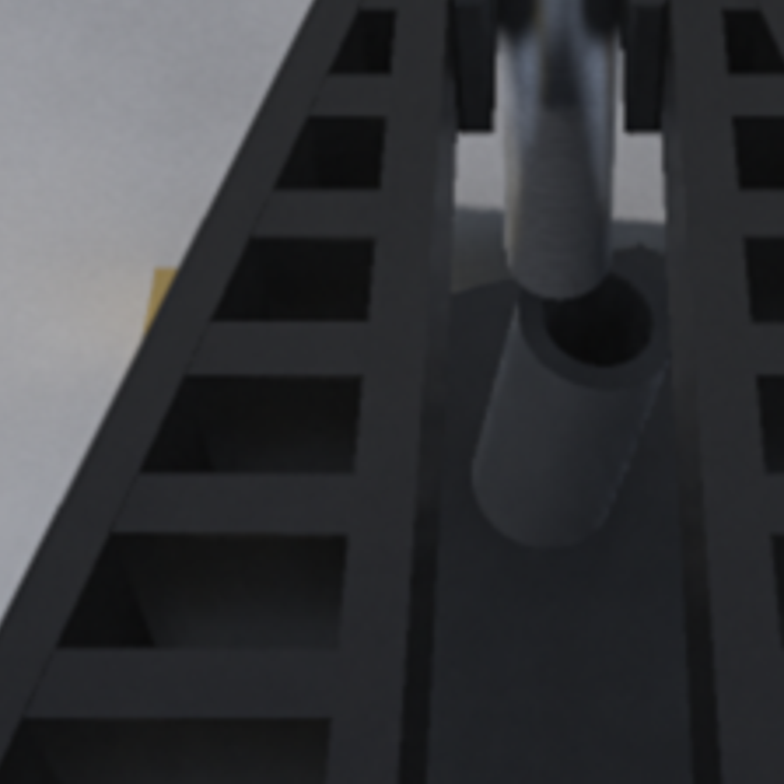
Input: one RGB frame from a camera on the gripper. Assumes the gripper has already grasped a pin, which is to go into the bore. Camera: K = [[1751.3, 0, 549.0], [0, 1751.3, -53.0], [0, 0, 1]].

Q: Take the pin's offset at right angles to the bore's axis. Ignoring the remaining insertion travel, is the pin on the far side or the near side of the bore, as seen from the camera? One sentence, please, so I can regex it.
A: It is on the far side.
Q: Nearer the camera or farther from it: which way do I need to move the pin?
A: Nearer the camera.
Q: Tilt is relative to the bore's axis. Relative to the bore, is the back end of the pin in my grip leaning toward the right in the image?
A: No
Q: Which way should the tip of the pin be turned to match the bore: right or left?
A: Left
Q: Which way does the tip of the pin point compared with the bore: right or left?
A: Right
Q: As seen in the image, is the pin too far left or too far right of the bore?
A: Too far left
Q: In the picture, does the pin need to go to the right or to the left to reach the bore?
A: It needs to go to the right.
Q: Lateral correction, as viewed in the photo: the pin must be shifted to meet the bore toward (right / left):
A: Right
